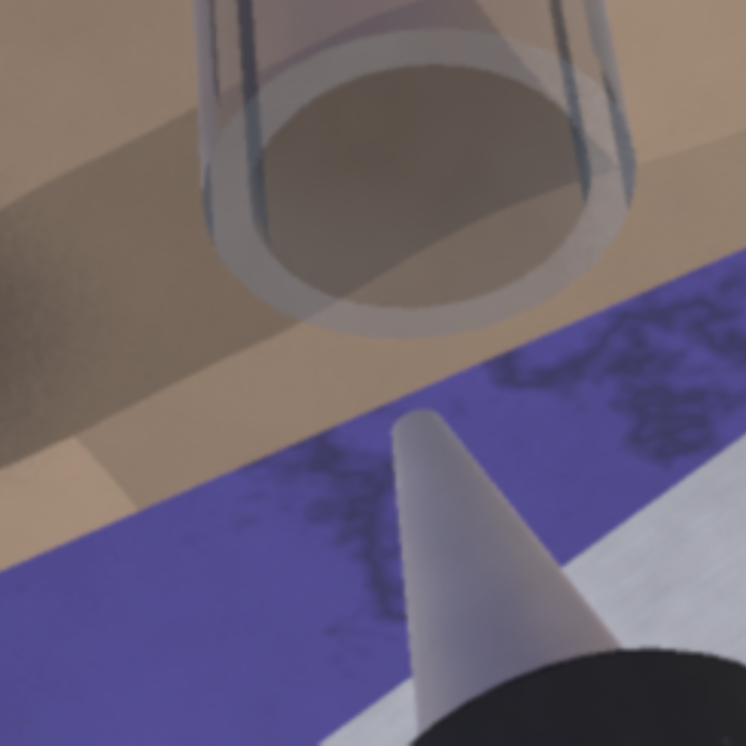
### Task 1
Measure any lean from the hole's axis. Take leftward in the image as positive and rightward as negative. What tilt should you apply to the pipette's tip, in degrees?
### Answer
-12°
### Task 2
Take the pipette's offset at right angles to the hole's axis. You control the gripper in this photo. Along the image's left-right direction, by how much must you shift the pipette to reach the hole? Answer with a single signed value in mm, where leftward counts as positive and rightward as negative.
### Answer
-1 mm
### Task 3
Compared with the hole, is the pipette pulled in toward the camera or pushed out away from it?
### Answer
Pushed out
